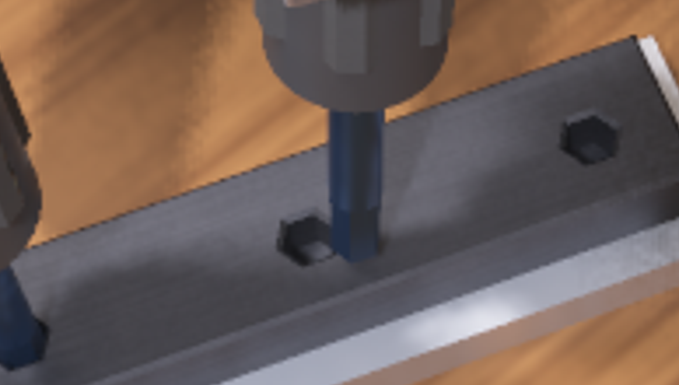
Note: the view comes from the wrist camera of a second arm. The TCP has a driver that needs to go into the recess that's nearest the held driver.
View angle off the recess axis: 28 degrees

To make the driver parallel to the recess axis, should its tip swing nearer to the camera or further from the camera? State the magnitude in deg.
3 degrees further

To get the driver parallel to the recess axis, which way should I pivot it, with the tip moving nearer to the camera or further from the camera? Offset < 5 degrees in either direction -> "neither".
neither
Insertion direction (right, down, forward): [0.01, 0.35, 0.94]

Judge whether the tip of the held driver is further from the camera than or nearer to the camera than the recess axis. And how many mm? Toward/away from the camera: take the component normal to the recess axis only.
3.6 mm nearer
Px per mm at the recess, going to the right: 9.5
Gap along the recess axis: 3.4 mm
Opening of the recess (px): [308, 237]

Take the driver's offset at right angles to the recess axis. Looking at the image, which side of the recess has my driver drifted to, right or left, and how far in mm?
Right, 4.7 mm

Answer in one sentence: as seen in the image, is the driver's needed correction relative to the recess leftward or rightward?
Its needed correction is leftward.

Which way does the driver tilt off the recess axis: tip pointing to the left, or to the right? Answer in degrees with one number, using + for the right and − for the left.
-5
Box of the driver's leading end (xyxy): [331, 222, 379, 264]
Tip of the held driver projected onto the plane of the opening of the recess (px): [358, 258]
